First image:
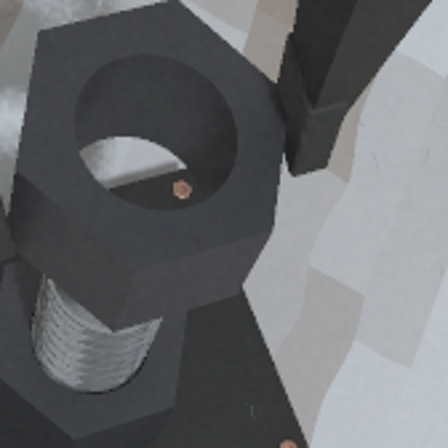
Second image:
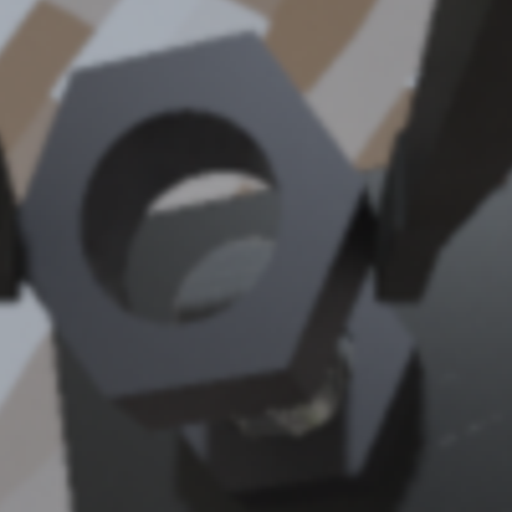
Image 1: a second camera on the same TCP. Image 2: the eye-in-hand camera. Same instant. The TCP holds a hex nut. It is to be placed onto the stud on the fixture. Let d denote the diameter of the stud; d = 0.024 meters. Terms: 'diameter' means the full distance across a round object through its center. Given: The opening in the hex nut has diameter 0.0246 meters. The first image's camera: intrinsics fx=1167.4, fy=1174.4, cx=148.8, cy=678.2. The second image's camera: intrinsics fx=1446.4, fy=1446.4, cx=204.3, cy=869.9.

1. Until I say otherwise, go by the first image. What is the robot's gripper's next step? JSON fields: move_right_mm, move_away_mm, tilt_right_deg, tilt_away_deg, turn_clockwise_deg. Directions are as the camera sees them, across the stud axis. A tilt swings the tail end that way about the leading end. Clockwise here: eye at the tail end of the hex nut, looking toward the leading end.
{"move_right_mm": 0.1, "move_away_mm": 0.1, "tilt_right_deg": 0, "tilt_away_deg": 0, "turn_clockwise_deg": 0}
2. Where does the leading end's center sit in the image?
[132, 207]
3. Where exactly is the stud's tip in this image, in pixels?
[111, 272]
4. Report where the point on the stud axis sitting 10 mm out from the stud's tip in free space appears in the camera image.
[120, 244]
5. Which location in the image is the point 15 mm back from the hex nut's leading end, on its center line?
[149, 153]
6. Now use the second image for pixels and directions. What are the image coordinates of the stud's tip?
[247, 319]
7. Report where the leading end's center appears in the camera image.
[215, 271]
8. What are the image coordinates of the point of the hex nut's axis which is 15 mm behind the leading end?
[189, 233]
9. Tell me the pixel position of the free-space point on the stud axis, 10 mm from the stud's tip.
[233, 299]
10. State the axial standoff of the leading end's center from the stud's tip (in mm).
22
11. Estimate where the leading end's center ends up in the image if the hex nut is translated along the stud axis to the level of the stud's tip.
[248, 318]
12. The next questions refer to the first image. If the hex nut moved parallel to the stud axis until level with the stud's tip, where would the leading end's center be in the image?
[110, 272]
